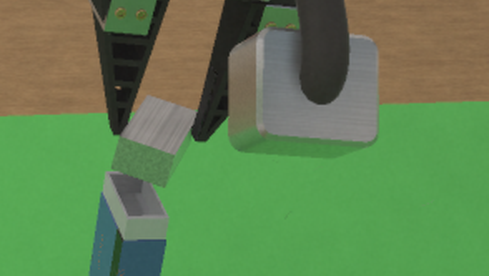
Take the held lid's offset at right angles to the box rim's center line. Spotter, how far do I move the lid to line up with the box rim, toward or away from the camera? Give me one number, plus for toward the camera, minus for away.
+8.5 mm

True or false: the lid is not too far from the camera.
False

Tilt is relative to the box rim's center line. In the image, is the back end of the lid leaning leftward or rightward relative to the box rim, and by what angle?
Rightward, 6°

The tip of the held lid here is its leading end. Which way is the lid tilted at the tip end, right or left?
Left

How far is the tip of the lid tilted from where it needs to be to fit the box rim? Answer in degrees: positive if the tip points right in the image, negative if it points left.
-6°

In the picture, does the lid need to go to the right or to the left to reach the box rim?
It needs to go to the left.

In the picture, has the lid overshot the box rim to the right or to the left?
It has overshot to the right.

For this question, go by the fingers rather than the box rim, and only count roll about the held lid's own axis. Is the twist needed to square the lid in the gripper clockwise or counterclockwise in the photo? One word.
counterclockwise

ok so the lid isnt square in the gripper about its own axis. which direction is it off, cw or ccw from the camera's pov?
cw

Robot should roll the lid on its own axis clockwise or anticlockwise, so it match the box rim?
anticlockwise
